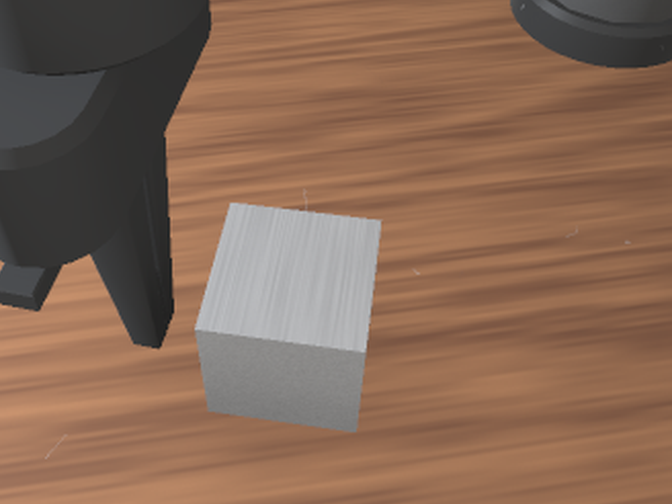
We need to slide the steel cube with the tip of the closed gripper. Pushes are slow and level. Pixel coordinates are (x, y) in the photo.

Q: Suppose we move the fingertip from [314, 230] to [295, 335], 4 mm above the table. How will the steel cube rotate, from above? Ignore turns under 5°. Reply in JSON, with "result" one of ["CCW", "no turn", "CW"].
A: {"result": "no turn"}

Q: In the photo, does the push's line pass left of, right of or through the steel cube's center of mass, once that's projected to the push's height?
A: Through it

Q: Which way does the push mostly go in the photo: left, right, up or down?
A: down
